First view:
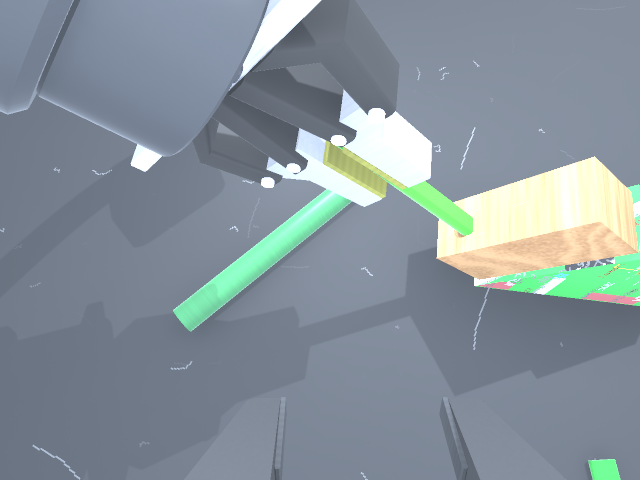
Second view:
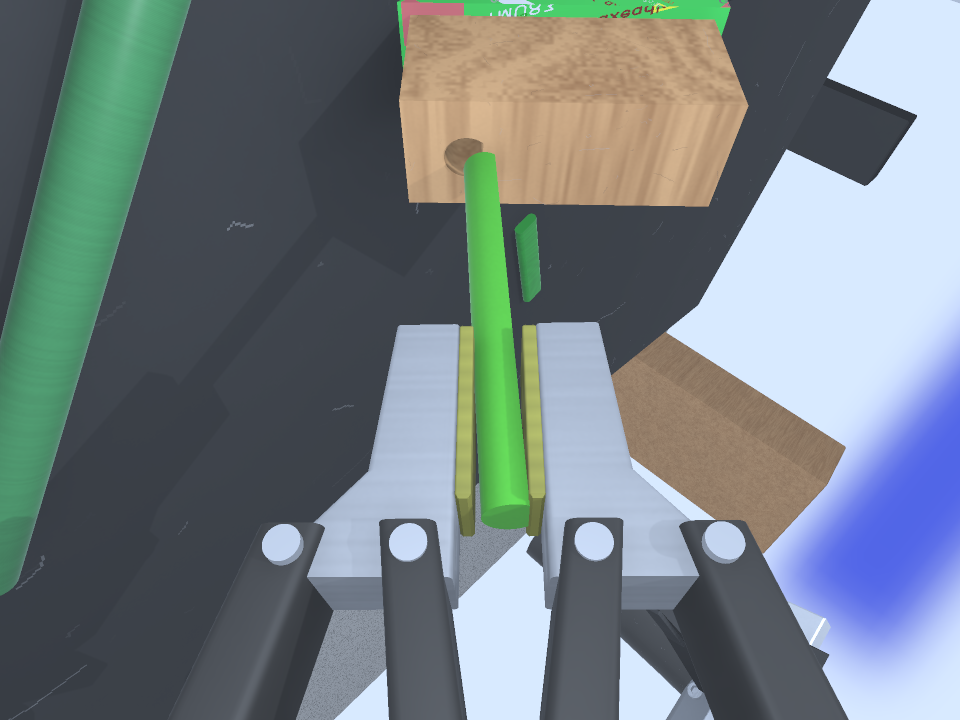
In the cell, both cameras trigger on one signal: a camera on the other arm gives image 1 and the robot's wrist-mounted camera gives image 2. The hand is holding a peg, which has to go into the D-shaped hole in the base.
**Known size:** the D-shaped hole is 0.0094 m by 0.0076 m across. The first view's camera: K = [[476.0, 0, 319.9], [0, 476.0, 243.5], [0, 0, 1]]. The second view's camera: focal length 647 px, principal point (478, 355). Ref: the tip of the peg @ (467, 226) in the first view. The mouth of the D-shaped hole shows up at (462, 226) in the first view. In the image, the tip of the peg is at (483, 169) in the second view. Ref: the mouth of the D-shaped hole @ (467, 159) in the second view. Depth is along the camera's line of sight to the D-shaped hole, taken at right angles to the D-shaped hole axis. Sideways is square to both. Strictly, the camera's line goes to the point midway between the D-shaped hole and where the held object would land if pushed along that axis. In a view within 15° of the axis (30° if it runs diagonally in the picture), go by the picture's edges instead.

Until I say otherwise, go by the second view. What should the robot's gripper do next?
Swing the peg's back end 3° to the left and 2° away from the viewer, pivoting on its tip. Twist it 3° clockwise, as seen from its back end. Shift the peg 3 mm to the left and 1 mm toward the viewer. Then slide it straight in.
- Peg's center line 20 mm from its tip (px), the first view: (439, 205)
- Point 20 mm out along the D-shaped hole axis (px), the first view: (432, 208)
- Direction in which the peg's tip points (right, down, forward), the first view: [0.73, 0.38, 0.57]
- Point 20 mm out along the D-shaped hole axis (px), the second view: (465, 228)
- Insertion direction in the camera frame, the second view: [0.01, -0.82, 0.58]
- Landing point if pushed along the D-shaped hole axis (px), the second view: (483, 164)
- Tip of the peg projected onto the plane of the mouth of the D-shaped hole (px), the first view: (469, 227)
